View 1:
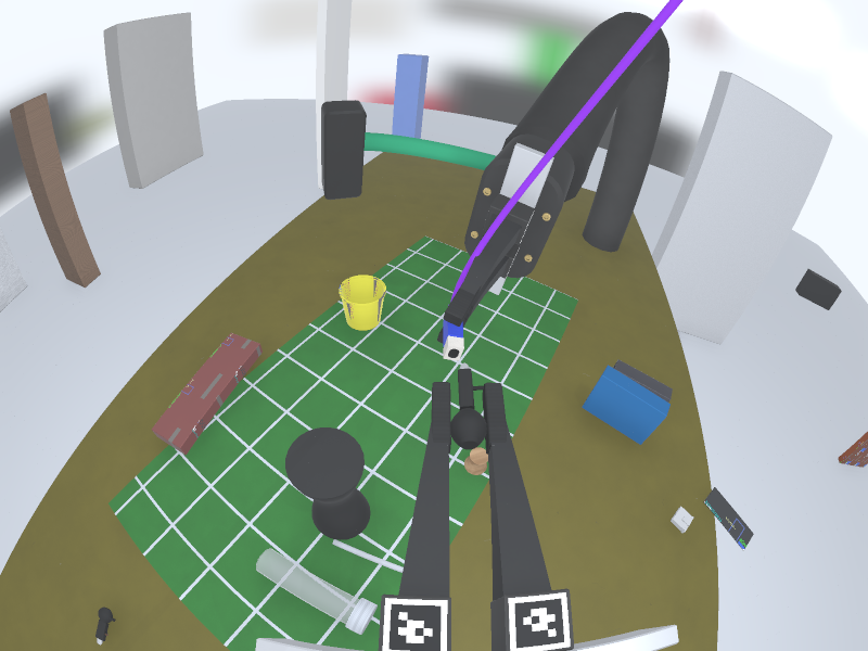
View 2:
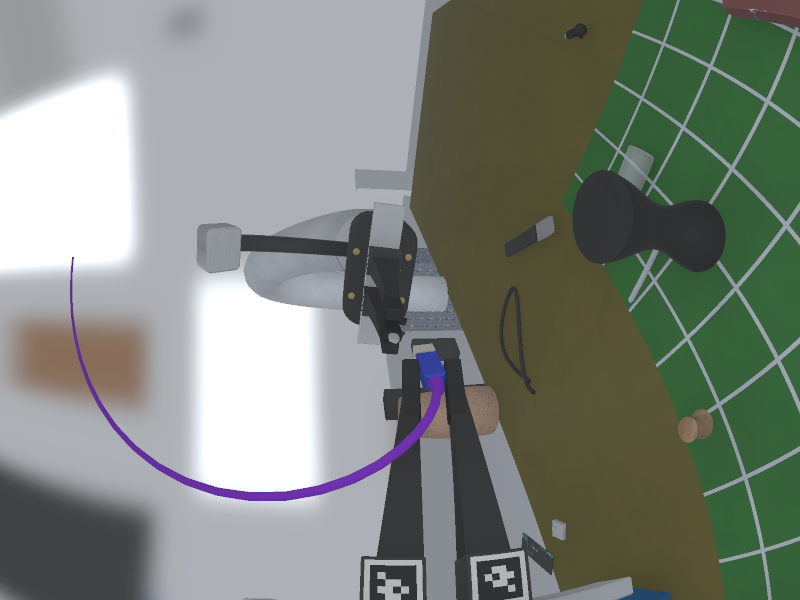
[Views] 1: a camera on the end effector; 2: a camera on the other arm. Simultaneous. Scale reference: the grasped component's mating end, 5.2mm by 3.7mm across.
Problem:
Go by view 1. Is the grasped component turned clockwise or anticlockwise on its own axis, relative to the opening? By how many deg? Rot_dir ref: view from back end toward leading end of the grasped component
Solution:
Anticlockwise, 20 degrees
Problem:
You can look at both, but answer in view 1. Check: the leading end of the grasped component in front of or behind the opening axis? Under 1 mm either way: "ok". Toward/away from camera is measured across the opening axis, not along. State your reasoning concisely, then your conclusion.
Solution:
View 1: leading end at (464, 365), opening at (453, 353)
View 2: leading end at (394, 341), opening at (422, 351)
Let g be the gap along the axis, d the offset away from view 1's camera, and s the offset to the right in view 1
s ≈ 4.1 mm
In view 1 it looks 4.7 mm out along the axis: 0.75 g + 0.66 d - 0.01 s = 4.7
In view 2 it looks 9.3 mm out along the axis: 0.52 g - 0.48 d - 0.71 s = 9.3
Solving: g = 14.7 mm, d = -9.5 mm
=> In front
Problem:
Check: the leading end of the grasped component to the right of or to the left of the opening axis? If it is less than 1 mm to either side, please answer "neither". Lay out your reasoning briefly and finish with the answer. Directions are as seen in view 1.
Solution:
Leading end at (464, 365), opening at (453, 353)
Gap along the axis ≈ 14.8 mm
Pushed straight in, it lands at (462, 337)
Its miss has a component of 10.0 px to the right
Scale that way ≈ 2.43 px/mm
Offset = 10.0 / 2.43 = 4.1 mm
=> Right
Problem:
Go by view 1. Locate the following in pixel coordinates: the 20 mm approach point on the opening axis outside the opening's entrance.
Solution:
(454, 392)
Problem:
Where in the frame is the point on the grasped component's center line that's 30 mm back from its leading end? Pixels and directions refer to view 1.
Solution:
(468, 435)
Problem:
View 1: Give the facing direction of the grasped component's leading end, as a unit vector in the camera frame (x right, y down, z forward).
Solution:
[0.00, -0.70, 0.72]
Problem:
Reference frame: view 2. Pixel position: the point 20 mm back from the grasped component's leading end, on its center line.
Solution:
(390, 323)
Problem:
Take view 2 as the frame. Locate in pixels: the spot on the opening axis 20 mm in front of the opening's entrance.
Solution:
(414, 331)
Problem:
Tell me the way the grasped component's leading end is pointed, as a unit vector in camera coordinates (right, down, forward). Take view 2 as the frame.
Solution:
[0.14, 0.34, -0.93]
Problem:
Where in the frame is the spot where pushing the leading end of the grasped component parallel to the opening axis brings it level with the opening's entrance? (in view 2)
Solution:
(399, 356)
